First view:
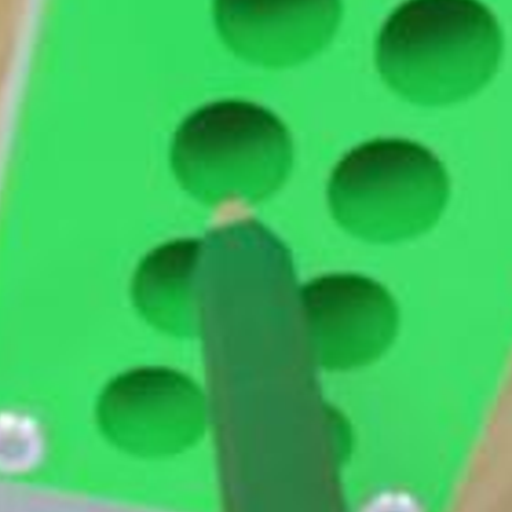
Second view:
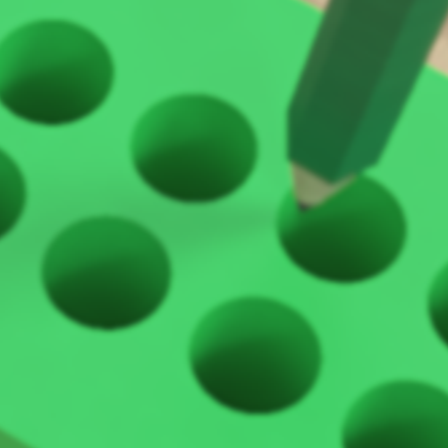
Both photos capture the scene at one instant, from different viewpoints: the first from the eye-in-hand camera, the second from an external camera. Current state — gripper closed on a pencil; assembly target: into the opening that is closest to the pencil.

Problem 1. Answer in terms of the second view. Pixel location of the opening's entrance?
(341, 226)
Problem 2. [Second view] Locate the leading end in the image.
(302, 206)
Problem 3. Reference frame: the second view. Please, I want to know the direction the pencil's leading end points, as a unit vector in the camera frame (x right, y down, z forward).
[0.00, 0.32, 0.95]
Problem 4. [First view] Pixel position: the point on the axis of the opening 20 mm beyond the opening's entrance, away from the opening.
(237, 280)
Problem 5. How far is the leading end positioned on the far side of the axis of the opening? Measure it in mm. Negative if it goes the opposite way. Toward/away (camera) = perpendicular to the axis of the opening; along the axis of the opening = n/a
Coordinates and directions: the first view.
+3
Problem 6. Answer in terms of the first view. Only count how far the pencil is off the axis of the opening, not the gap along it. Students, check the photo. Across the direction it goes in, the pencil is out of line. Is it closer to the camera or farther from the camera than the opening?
Farther
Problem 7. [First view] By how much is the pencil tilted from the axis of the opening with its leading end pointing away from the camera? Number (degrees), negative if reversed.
+4
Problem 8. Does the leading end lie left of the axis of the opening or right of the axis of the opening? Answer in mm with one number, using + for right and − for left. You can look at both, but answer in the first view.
0
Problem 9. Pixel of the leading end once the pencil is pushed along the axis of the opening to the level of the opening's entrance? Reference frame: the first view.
(230, 190)
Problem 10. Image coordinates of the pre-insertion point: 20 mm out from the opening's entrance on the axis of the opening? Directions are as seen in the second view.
(379, 91)
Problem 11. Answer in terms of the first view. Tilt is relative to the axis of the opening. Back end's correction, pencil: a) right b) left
b
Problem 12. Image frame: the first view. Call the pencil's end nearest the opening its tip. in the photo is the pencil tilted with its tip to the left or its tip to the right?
left
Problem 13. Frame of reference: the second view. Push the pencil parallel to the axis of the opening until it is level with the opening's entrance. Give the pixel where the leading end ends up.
(300, 213)
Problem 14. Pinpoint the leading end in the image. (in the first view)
(230, 197)
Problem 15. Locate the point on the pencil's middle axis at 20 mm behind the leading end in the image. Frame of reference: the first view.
(249, 308)
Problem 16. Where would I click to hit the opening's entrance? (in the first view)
(232, 155)
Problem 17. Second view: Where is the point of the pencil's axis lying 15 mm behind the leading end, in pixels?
(339, 119)
